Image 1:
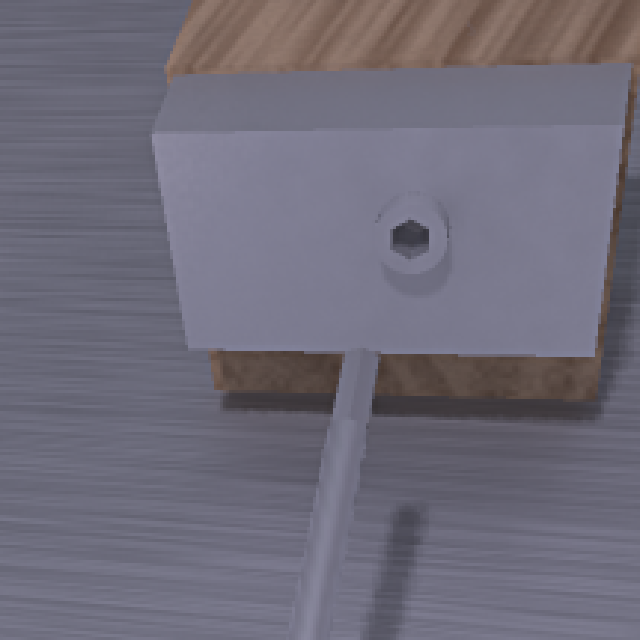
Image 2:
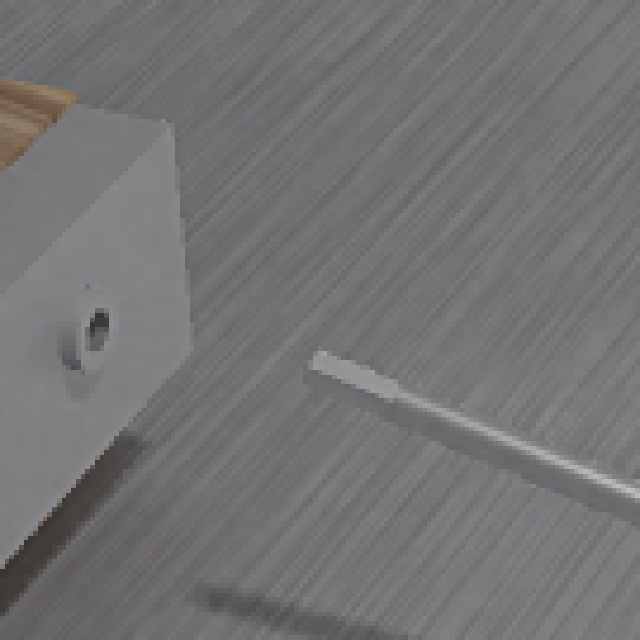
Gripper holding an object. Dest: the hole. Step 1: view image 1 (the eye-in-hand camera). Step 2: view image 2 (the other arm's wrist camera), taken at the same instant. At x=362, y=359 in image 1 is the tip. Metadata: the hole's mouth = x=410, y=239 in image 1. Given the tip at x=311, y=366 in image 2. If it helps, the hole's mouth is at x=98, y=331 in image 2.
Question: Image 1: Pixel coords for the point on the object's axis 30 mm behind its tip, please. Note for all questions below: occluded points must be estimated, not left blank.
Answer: x=318, y=585

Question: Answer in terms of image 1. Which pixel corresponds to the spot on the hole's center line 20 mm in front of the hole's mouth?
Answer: x=386, y=344

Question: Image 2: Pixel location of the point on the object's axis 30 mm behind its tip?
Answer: x=570, y=475

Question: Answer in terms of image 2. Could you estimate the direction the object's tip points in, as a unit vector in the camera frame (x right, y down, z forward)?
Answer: [-0.89, -0.40, 0.20]

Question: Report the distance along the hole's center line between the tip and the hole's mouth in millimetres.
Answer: 26.8 mm

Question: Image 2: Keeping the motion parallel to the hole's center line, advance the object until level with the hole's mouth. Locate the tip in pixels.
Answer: x=88, y=315

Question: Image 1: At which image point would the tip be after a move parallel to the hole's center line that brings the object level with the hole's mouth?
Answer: x=397, y=216

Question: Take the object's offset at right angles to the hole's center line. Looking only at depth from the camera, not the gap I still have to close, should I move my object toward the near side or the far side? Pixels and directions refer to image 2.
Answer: Toward the far side.

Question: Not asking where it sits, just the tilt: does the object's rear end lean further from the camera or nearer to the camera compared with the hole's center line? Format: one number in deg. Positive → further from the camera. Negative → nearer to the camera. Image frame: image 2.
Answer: 7

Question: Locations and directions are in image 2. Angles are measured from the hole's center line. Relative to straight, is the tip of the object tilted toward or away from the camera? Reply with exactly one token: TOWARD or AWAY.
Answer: TOWARD

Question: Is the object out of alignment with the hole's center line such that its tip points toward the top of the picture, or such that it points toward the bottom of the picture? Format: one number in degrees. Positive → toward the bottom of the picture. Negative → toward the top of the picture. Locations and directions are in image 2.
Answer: -10

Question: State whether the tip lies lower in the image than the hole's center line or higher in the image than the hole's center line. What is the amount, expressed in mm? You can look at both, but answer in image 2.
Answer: Higher, 1.4 mm

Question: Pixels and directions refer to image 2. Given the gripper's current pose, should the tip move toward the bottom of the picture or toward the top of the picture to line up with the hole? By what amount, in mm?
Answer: Down, 1.4 mm

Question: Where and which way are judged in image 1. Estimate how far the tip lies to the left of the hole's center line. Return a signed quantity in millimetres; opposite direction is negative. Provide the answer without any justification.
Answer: 2.3

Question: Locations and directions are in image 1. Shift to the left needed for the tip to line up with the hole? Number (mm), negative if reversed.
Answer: -2.3
